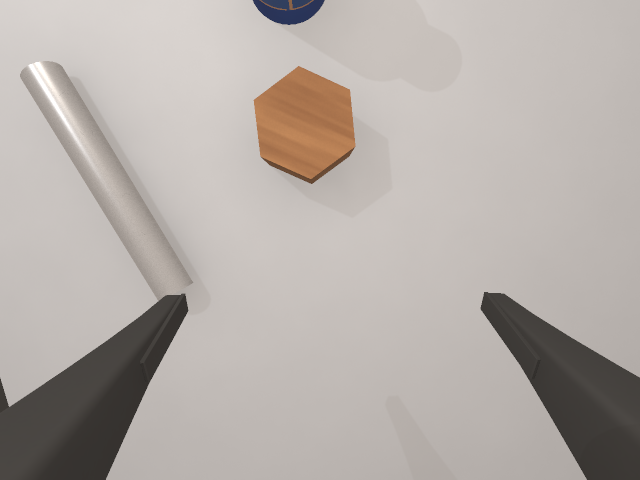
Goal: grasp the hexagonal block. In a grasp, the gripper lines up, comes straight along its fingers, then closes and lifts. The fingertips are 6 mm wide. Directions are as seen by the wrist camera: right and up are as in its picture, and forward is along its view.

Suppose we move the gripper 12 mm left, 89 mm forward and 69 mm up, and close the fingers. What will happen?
It's held firmly, and lifts cleanly.
